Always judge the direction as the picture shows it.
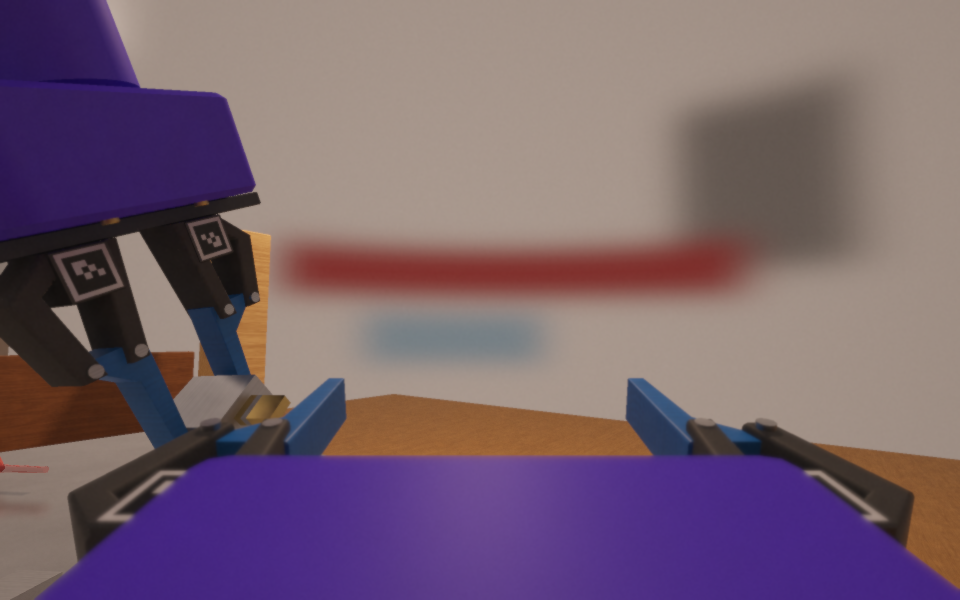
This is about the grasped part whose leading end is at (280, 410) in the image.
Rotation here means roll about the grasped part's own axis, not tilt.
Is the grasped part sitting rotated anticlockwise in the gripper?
Yes
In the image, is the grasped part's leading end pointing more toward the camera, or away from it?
Toward
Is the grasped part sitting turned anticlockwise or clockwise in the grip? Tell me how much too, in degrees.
Anticlockwise, 19.4°
